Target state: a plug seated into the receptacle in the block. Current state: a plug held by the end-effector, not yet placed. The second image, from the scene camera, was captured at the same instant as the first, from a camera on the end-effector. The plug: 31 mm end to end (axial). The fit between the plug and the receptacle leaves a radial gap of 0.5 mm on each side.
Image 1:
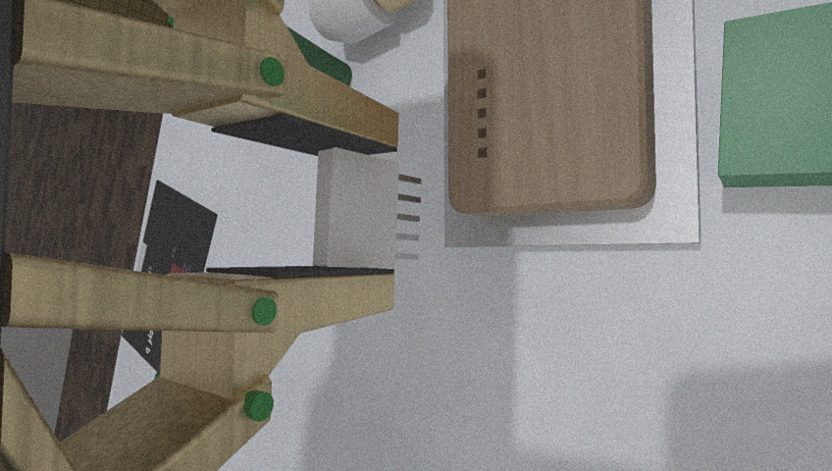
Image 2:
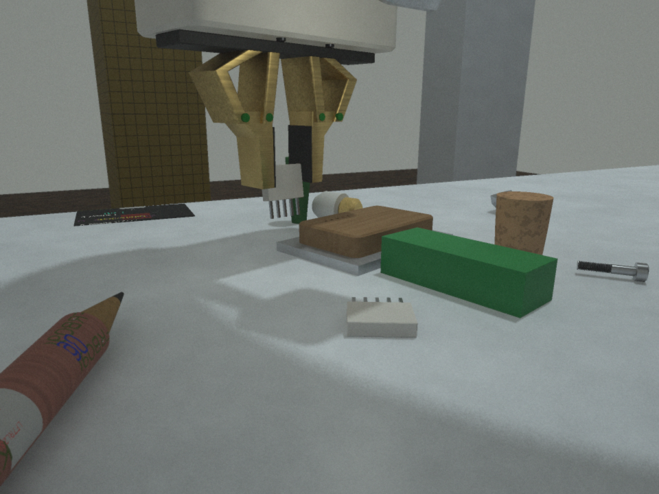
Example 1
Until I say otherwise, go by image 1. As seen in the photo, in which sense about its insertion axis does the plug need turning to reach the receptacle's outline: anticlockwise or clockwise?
anticlockwise
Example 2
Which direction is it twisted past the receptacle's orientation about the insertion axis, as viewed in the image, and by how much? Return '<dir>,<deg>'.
clockwise,2
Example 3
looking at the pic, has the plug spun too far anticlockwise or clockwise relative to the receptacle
clockwise
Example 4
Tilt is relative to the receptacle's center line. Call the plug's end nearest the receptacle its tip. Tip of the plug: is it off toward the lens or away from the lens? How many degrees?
Toward the lens, 9°
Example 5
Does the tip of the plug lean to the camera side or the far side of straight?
It leans to the camera side, by 9°.
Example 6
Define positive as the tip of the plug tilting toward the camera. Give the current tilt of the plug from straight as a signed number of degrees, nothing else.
9
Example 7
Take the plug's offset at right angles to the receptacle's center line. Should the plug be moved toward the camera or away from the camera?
toward the camera
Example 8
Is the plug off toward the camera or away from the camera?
away from the camera
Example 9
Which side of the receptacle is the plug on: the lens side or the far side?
the far side
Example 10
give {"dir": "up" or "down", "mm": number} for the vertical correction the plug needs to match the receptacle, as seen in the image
{"dir": "up", "mm": 30.9}
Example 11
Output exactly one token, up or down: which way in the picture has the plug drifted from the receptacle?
down
